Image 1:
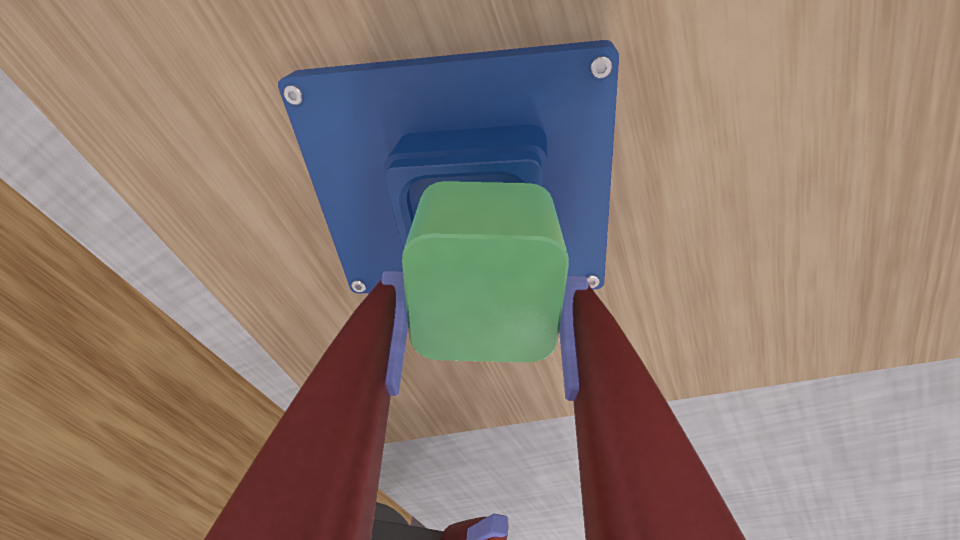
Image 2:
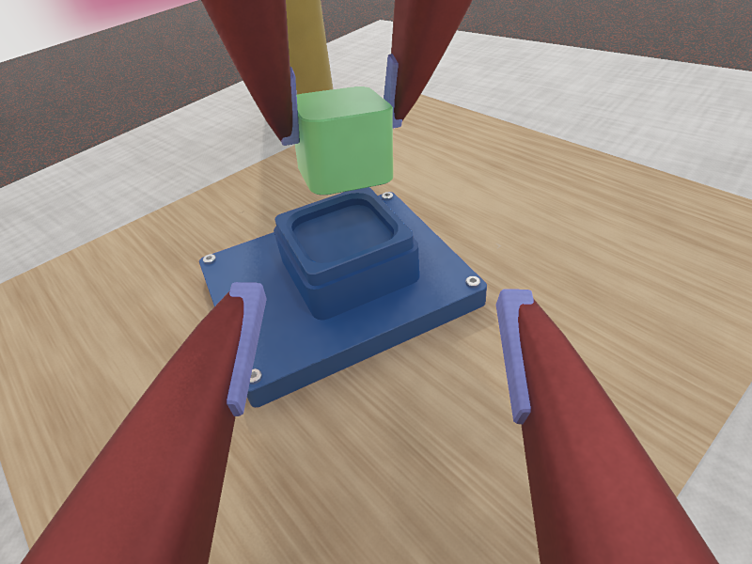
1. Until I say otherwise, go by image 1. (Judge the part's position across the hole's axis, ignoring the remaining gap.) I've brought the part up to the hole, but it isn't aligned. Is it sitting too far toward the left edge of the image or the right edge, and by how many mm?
The right edge, 5.6 mm
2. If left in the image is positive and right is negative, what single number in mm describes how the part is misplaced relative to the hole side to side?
-5.6 mm
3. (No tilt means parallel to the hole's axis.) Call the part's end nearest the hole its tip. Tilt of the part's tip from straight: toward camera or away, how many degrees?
Away, 5°
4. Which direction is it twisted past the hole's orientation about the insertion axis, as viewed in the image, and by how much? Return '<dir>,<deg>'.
clockwise,7
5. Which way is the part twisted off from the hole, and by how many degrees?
Clockwise, 7°
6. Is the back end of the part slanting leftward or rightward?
It slants rightward.
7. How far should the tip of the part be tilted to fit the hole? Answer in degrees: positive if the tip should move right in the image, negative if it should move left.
+4°
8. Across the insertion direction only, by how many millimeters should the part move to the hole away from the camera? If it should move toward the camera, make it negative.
+11.1 mm
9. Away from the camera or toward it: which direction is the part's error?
Toward the camera.
